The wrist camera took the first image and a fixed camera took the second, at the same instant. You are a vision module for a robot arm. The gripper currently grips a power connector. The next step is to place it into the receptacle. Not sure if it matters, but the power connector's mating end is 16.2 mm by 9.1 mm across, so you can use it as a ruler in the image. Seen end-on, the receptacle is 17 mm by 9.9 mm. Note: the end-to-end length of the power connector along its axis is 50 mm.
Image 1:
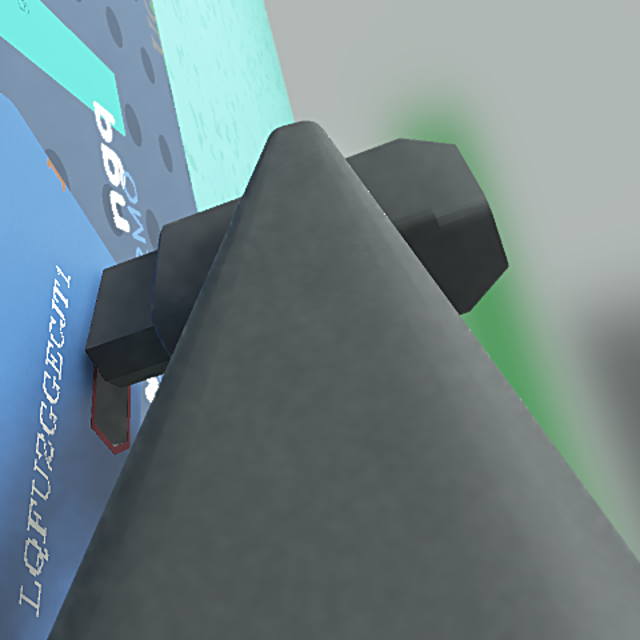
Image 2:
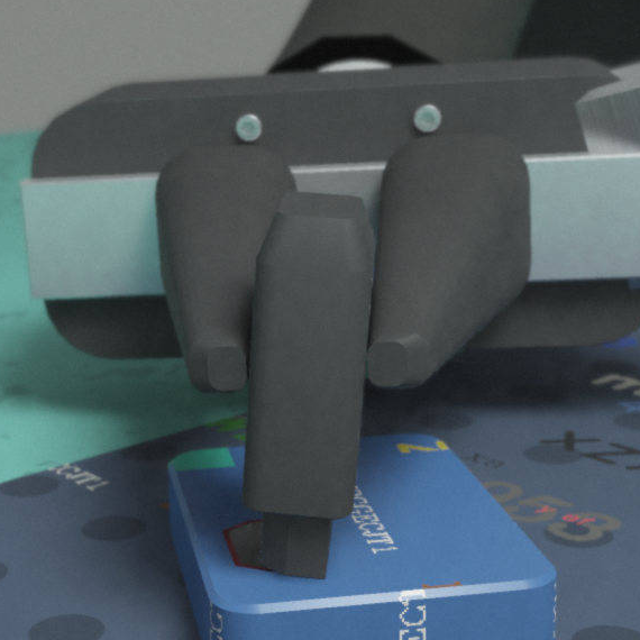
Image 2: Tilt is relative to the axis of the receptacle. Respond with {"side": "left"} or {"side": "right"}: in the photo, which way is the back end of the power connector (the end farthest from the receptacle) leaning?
{"side": "right"}
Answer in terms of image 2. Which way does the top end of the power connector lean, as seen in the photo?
Right
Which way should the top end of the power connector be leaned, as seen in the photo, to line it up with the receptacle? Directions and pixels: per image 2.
Left
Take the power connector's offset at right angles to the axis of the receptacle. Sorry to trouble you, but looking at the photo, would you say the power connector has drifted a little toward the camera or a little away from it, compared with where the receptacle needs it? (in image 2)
toward
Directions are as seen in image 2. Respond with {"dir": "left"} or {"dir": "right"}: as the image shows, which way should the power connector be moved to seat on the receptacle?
{"dir": "left"}
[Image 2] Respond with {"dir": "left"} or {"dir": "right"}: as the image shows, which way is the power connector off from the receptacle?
{"dir": "right"}
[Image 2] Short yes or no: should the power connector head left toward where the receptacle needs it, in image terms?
Yes
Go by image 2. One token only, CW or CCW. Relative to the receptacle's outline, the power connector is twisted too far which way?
CW
